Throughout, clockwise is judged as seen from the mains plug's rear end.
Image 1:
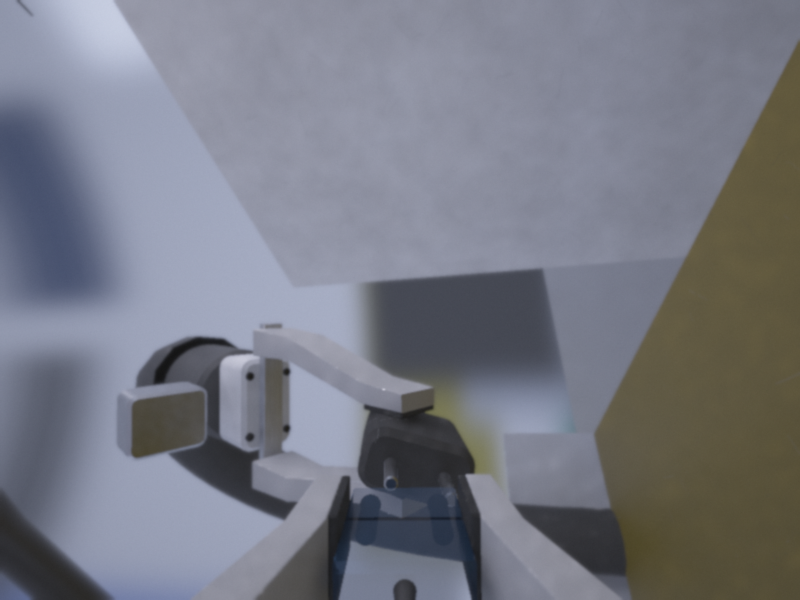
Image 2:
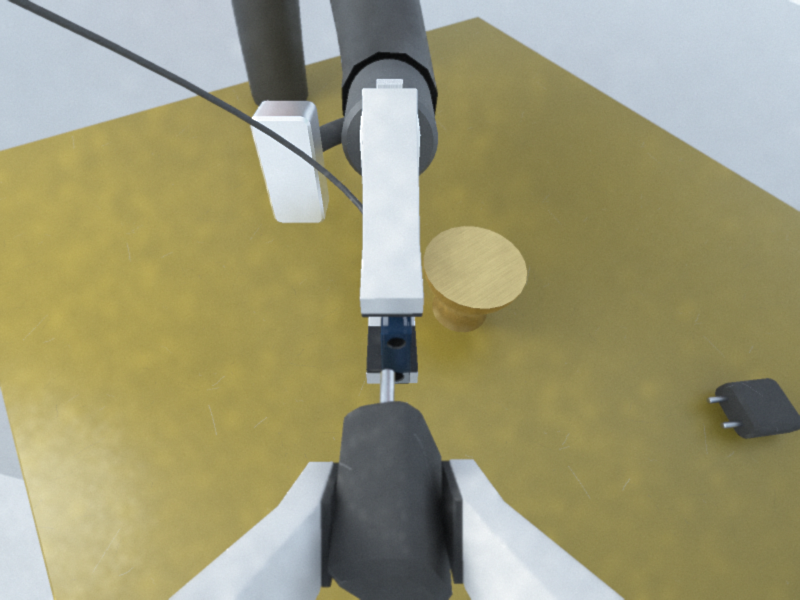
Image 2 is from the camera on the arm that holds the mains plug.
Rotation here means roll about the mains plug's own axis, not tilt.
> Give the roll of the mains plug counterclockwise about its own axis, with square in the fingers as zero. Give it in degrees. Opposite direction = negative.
16

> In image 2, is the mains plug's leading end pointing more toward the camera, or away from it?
away
